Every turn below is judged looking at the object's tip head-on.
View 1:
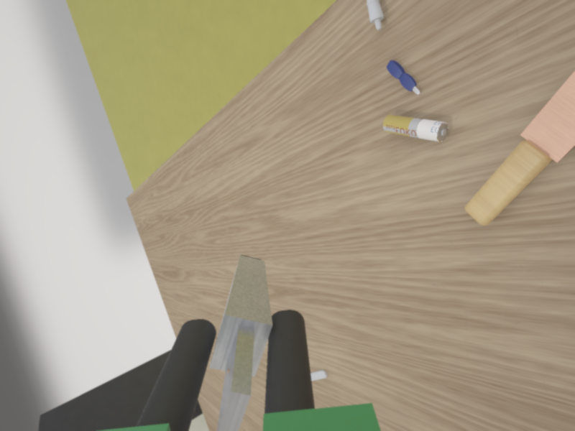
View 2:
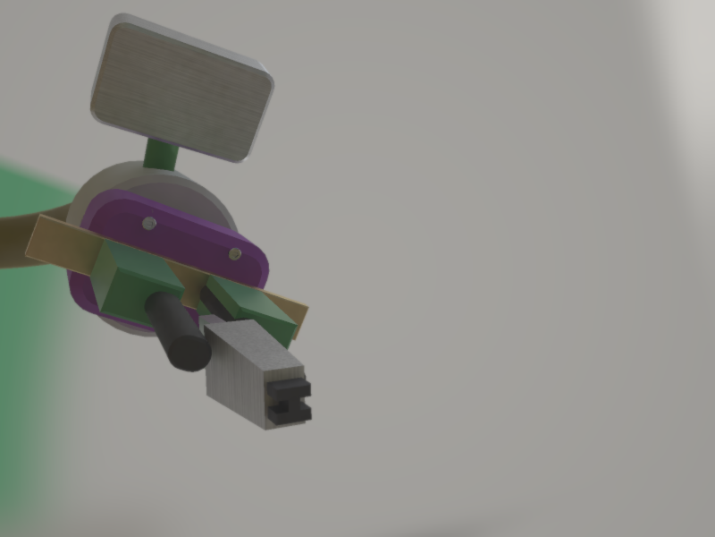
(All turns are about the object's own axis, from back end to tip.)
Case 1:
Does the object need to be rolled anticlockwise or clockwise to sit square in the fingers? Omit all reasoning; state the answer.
Clockwise

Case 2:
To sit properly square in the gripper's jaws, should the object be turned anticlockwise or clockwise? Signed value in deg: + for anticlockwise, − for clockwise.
-22

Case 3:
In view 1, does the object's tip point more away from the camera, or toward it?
Away
